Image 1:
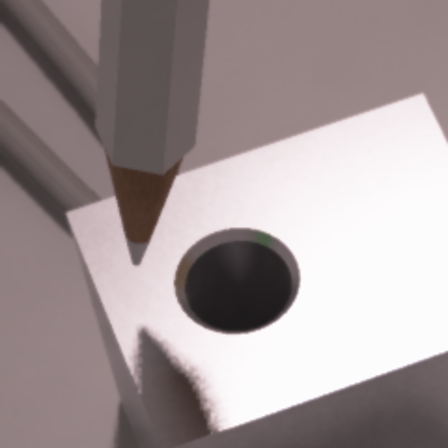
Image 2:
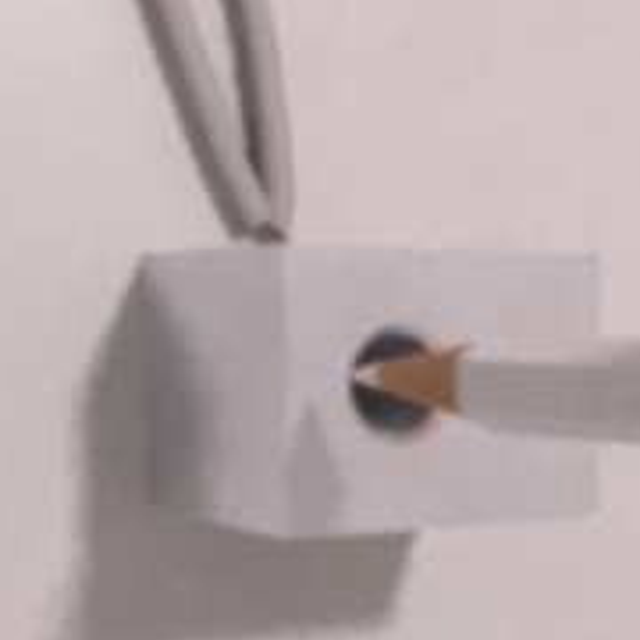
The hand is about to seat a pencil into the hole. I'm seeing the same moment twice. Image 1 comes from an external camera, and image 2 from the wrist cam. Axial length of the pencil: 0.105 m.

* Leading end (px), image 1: (136, 262)
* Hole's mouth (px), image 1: (237, 280)
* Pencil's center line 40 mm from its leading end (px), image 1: (152, 35)
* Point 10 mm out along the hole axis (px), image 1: (228, 234)
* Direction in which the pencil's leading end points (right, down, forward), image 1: [-0.21, 0.50, 0.84]
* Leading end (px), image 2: (354, 374)
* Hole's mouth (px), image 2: (401, 383)
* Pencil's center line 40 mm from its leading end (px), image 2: (600, 388)
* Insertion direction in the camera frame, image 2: [-0.58, -0.06, 0.81]
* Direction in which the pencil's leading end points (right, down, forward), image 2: [-0.72, -0.05, 0.69]
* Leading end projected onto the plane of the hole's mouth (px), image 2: (322, 372)
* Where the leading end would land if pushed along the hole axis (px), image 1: (146, 299)
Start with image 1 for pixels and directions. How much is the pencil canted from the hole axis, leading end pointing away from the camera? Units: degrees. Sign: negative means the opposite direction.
-1
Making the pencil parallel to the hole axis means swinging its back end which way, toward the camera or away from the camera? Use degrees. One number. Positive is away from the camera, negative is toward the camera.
-1
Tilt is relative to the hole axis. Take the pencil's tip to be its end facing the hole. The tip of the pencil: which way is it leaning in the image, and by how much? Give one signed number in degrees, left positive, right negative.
11°
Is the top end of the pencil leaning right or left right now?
Right
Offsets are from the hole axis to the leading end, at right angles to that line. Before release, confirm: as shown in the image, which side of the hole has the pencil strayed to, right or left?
Left
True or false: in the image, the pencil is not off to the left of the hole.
False
